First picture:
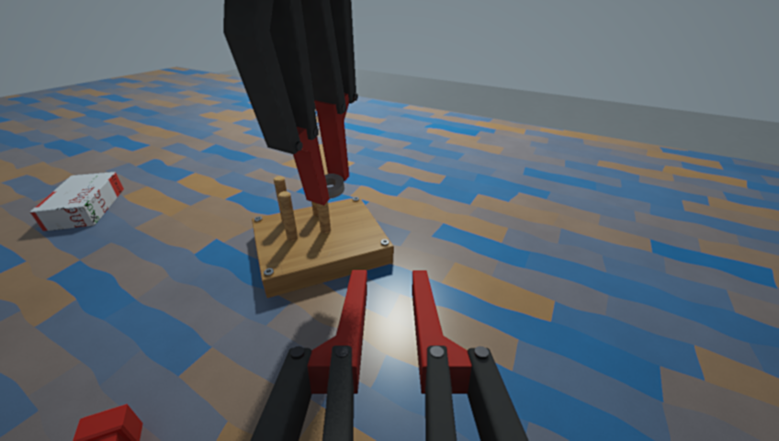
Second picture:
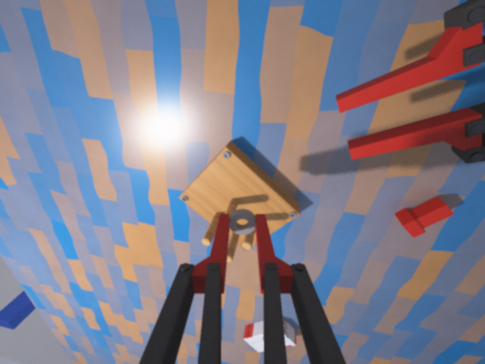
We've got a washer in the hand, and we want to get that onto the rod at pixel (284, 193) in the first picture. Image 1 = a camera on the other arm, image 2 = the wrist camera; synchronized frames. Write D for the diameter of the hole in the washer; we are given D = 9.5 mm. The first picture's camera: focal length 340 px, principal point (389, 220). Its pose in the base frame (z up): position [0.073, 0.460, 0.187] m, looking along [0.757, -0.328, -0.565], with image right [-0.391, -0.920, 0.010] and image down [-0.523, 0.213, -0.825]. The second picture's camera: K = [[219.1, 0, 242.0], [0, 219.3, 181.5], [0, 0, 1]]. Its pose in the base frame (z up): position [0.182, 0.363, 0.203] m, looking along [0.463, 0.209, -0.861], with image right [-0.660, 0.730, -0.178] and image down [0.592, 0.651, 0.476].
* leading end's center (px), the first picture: (330, 189)
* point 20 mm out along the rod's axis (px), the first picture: (279, 169)
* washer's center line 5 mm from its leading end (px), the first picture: (329, 183)
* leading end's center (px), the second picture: (242, 219)
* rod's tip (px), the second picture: (247, 246)
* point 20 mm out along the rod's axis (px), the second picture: (243, 264)
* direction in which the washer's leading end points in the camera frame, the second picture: [0.00, -0.44, 0.90]
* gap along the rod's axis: 12 mm
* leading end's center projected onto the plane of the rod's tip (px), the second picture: (245, 210)
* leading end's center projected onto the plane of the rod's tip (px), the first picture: (331, 204)
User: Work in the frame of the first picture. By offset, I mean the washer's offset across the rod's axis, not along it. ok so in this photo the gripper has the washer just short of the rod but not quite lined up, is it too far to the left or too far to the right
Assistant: too far to the right
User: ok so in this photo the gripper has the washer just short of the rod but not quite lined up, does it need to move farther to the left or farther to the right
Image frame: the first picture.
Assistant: farther to the left
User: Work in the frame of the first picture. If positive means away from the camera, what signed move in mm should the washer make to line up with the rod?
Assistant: +24 mm
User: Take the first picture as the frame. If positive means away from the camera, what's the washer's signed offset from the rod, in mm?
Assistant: -24 mm
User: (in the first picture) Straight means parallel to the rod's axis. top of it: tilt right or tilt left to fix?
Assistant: right
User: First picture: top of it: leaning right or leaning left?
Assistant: left
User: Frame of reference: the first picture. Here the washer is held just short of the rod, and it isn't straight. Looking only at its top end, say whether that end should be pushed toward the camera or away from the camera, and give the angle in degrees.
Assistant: Away from the camera, 10°
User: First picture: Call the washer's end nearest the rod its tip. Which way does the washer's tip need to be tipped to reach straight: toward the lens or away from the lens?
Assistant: Toward the lens, by 10°.
